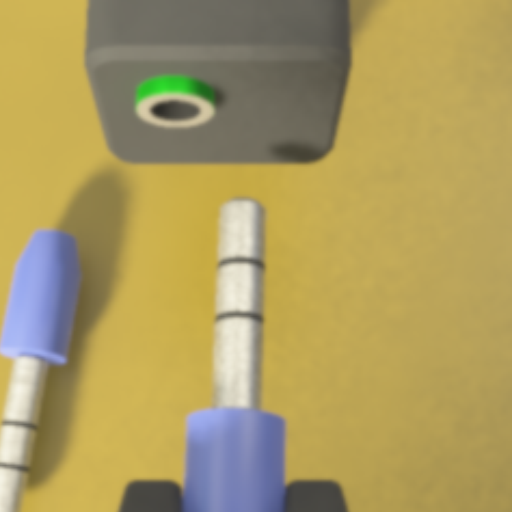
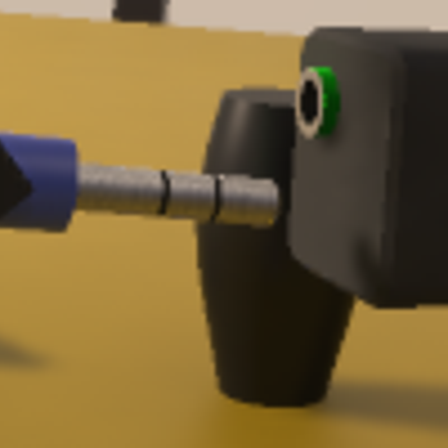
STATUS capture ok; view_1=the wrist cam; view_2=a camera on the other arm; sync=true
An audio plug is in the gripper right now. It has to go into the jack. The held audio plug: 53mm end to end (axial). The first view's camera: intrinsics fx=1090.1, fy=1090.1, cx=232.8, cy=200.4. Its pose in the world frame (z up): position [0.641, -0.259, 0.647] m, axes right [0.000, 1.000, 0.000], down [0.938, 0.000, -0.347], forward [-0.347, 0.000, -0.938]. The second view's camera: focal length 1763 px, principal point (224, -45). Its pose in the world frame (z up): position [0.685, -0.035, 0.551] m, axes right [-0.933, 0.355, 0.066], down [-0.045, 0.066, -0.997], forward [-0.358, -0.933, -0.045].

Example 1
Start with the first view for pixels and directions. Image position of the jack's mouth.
(175, 110)
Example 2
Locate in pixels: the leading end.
(243, 204)
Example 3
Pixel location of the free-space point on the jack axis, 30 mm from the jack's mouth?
(170, 339)
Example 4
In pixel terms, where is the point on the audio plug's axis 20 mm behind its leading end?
(238, 344)
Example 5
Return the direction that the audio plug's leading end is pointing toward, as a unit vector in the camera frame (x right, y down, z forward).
[0.03, -0.91, 0.42]
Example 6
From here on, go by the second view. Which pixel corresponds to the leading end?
(275, 203)
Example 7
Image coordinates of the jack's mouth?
(309, 102)
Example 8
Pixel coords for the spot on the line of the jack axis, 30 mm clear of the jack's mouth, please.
(110, 98)
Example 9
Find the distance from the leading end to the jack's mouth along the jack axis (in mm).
8.1
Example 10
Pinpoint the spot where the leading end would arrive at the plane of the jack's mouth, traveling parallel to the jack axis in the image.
(328, 203)
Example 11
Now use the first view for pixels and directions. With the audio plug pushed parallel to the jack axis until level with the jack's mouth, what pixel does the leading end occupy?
(243, 149)
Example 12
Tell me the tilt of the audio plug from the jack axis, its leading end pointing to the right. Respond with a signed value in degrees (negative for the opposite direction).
2
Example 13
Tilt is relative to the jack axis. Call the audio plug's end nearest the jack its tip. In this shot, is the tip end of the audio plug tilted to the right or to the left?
It's tilted to the right.
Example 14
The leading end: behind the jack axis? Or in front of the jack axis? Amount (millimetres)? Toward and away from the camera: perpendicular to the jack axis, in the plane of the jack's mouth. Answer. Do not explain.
12.8 mm behind
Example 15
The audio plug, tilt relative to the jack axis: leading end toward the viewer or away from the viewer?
away
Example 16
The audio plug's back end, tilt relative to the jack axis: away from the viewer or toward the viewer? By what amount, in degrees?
4 degrees toward
